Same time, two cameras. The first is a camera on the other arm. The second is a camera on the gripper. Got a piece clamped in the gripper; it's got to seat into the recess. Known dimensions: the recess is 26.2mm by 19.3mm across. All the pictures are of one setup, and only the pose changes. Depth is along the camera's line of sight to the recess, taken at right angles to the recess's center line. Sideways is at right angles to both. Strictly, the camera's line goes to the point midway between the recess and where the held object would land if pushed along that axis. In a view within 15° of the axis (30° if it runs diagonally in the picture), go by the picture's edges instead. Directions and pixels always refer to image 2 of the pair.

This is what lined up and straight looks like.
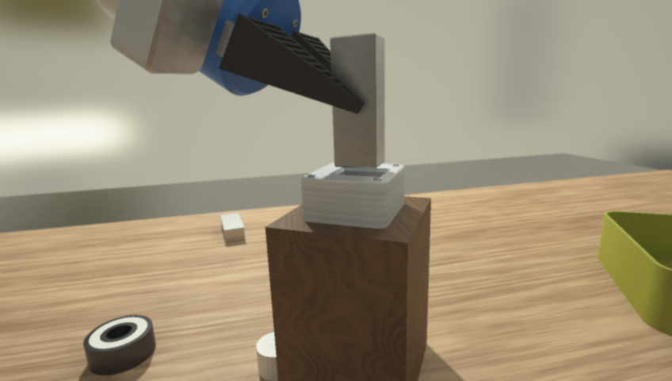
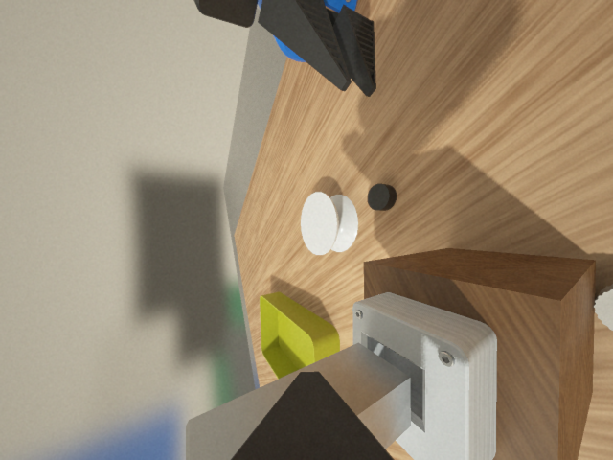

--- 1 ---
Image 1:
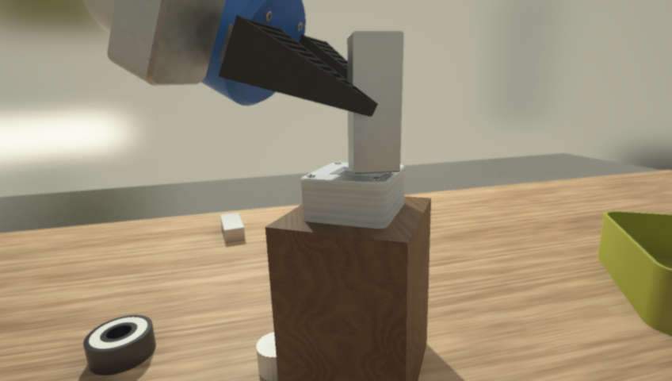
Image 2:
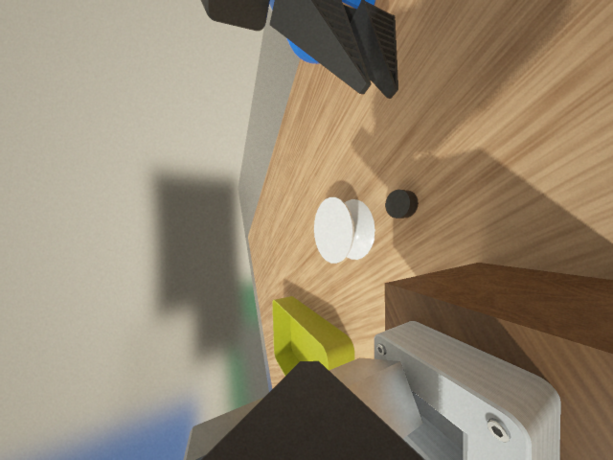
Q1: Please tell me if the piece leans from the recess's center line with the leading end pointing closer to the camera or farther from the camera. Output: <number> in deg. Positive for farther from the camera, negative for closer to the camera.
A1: -0.6
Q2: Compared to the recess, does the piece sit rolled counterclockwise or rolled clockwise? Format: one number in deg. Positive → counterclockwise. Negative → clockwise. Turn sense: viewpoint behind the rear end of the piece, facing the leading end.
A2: 28.5
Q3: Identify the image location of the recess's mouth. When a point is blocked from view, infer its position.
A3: (417, 426)
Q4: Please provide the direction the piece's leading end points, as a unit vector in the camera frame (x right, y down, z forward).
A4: [0.89, -0.03, 0.45]

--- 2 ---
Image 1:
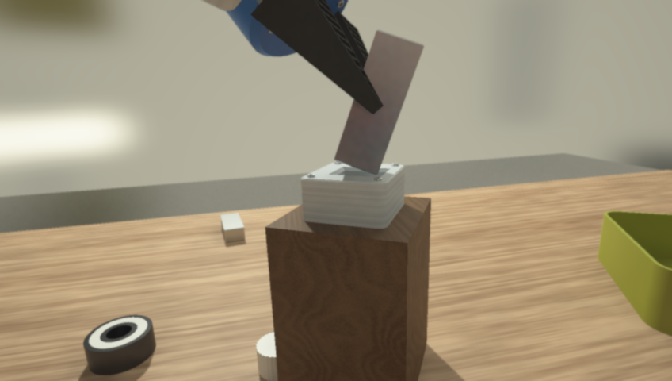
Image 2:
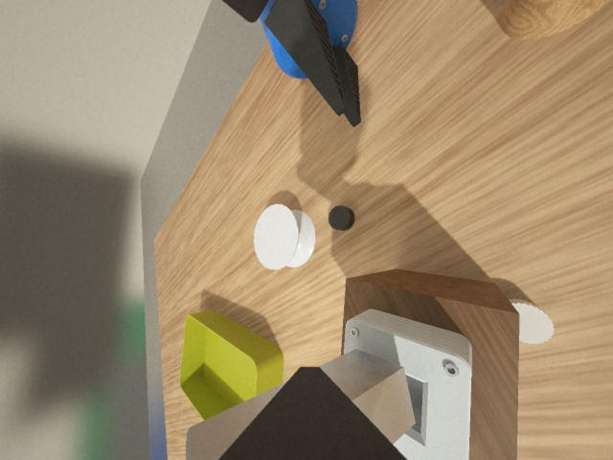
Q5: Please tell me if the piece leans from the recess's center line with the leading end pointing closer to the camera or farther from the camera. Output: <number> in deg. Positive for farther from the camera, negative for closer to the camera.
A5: -14.8
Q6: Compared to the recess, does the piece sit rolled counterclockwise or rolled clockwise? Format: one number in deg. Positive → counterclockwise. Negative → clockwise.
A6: 14.0
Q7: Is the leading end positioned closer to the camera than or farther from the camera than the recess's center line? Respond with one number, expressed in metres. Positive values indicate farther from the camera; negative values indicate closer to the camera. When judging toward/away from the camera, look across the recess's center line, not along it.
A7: -0.0065
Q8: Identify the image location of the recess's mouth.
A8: (386, 392)
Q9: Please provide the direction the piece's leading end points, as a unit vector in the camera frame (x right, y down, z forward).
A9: [0.85, -0.03, 0.52]

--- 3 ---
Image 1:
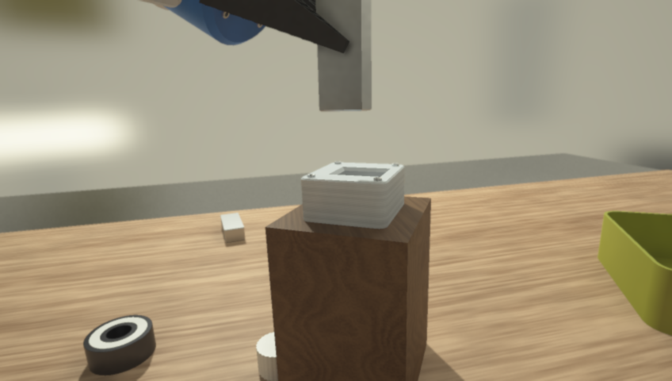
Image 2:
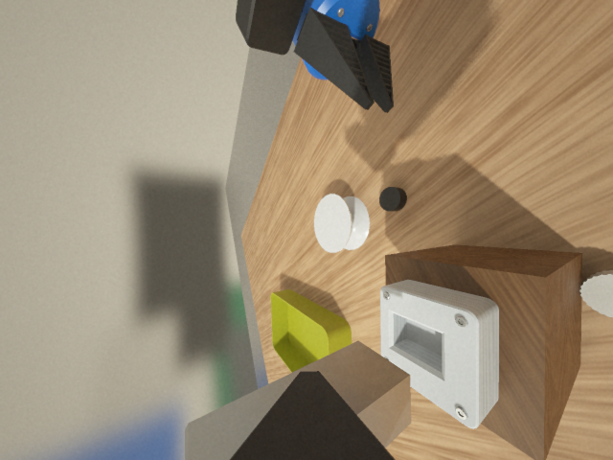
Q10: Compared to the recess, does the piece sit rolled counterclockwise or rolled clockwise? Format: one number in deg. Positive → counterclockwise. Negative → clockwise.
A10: -0.2
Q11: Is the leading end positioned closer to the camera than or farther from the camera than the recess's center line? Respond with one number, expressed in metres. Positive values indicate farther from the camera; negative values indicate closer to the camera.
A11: -0.0055
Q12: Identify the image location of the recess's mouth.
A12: (413, 341)
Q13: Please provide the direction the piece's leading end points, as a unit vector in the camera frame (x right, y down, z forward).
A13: [0.85, -0.06, 0.52]
